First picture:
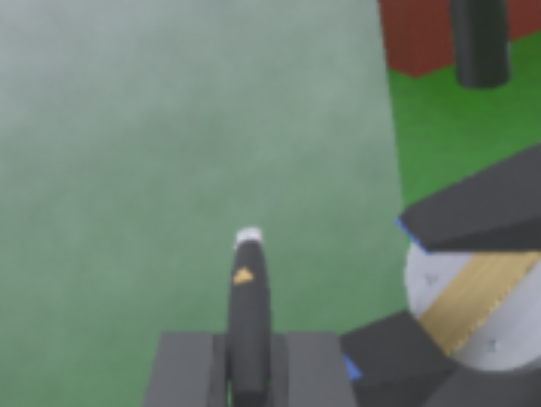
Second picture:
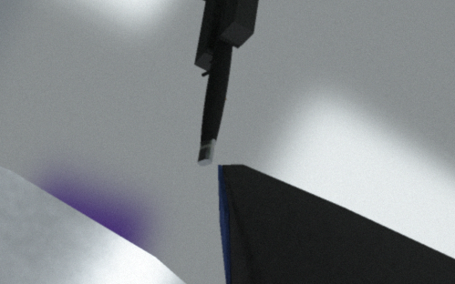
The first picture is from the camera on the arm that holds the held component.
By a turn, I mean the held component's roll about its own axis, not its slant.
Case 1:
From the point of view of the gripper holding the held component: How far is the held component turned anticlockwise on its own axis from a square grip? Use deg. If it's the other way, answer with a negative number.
18

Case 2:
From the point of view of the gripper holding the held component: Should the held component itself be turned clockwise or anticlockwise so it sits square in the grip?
clockwise

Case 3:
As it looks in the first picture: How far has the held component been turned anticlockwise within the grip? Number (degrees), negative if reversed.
18
